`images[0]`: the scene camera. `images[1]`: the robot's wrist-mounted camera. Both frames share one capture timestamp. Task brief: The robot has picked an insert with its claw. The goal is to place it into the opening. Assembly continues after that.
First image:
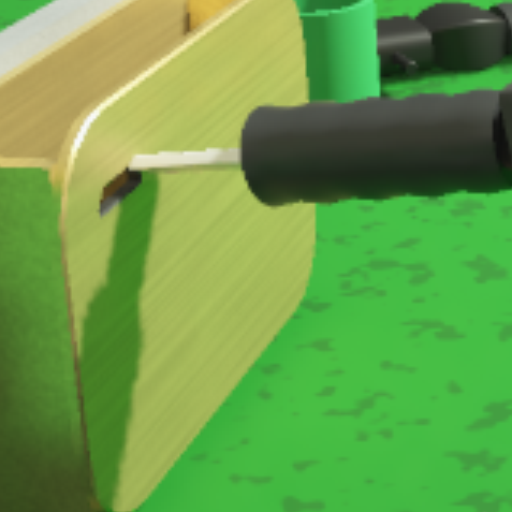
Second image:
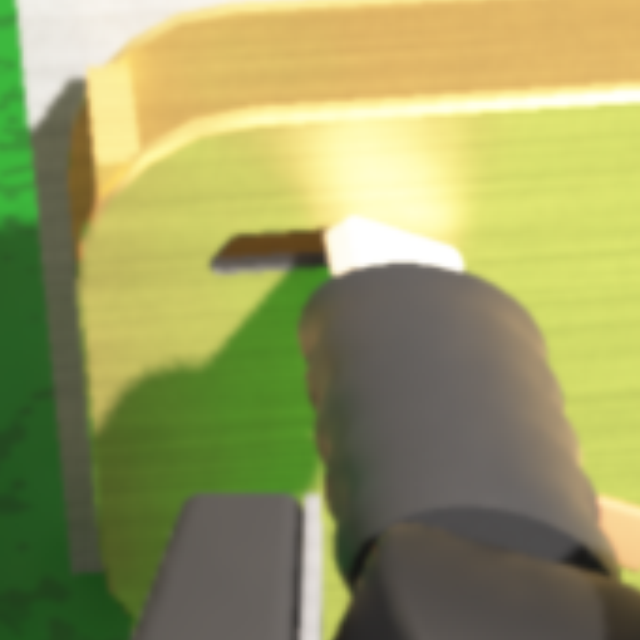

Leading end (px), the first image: (148, 164)
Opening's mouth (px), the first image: (120, 187)
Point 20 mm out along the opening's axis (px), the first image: (291, 194)
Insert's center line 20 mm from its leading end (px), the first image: (310, 153)
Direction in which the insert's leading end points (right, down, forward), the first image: [-0.96, 0.07, 0.26]
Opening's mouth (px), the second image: (295, 250)
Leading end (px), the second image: (398, 243)
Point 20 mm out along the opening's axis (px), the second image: (330, 421)
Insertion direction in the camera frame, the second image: [-0.13, -0.65, 0.75]
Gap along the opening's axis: 0.5 mm
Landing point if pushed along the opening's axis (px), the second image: (397, 239)
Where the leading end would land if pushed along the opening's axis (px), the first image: (144, 164)
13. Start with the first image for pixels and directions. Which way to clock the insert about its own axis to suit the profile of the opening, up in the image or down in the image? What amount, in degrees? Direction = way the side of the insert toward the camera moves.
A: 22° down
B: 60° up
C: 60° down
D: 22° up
A
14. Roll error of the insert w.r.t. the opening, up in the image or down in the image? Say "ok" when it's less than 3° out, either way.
Up
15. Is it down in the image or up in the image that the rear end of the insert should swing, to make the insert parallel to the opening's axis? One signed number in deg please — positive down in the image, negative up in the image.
5
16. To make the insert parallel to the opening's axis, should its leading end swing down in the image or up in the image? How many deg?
Up, 5°
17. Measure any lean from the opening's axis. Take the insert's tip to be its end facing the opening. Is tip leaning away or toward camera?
away
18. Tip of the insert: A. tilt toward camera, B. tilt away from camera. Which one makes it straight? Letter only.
A
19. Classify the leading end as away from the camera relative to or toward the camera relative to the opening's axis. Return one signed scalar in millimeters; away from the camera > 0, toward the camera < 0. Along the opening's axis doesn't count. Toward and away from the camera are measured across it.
6.6
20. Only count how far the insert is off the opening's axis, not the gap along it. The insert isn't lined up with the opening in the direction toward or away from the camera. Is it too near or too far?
Too far
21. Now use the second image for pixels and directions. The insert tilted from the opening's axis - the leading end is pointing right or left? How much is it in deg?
Right, 1°
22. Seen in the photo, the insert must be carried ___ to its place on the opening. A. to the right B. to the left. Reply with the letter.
B
